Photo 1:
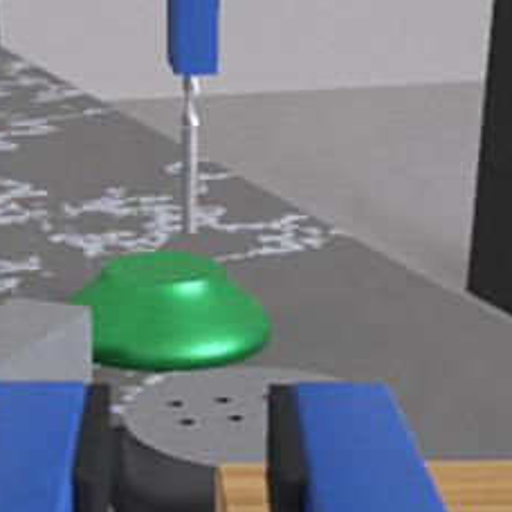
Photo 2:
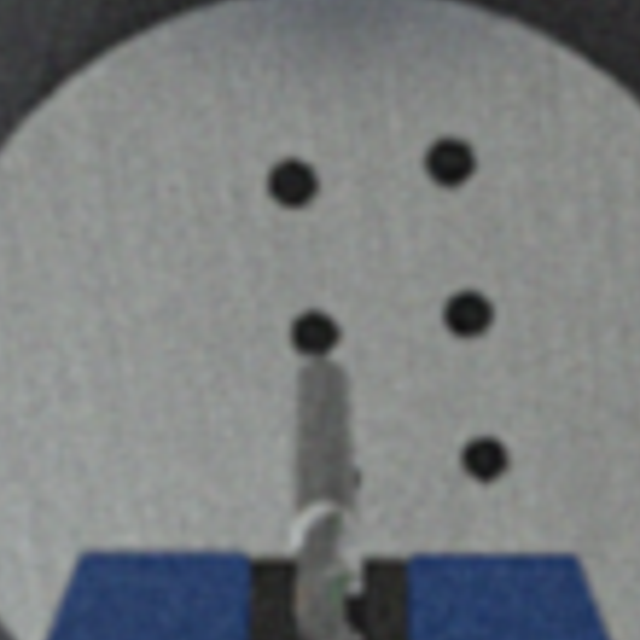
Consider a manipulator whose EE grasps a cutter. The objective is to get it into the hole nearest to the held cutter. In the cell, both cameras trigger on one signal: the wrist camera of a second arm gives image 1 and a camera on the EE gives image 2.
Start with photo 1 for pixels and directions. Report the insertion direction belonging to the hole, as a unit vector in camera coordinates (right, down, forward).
[-0.01, 0.92, 0.39]
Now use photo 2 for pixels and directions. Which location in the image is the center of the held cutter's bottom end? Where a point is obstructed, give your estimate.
[322, 384]
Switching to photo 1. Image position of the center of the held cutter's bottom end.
[189, 233]
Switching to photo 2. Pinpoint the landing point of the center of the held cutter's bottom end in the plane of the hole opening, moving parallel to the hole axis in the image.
[329, 192]
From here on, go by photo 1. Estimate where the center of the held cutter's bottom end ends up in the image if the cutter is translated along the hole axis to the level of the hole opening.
[187, 417]
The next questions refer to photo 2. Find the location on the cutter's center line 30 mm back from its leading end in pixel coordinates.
[326, 582]
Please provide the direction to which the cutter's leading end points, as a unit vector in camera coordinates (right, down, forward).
[-0.01, -0.42, 0.91]
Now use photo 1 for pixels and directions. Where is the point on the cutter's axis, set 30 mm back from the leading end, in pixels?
[190, 98]
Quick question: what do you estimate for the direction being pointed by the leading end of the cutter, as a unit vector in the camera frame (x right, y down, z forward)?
[-0.01, 0.93, 0.38]
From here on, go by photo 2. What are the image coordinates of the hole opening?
[293, 184]
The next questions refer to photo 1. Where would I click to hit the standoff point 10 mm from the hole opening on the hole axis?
[186, 382]
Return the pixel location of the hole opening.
[185, 421]
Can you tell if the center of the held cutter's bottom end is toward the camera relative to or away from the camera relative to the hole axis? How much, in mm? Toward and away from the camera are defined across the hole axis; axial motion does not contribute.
away, 2.7 mm
